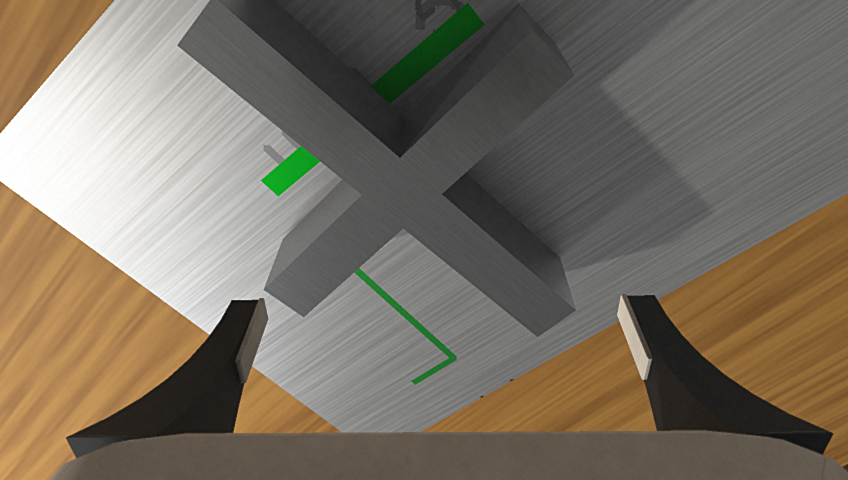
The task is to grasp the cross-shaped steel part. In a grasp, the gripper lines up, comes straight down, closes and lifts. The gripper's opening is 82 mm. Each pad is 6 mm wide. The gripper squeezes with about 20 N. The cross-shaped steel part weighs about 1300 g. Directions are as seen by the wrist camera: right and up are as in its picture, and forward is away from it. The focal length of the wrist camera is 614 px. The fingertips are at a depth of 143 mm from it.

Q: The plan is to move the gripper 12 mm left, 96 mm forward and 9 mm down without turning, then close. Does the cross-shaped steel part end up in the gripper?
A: No

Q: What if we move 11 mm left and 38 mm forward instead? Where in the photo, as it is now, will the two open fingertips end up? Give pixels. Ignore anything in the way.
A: [263, 293] and [540, 290]

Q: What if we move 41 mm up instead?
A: [266, 133] and [618, 127]

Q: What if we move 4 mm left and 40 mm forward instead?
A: [286, 293] and [561, 290]

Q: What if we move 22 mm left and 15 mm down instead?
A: [174, 369] and [525, 366]
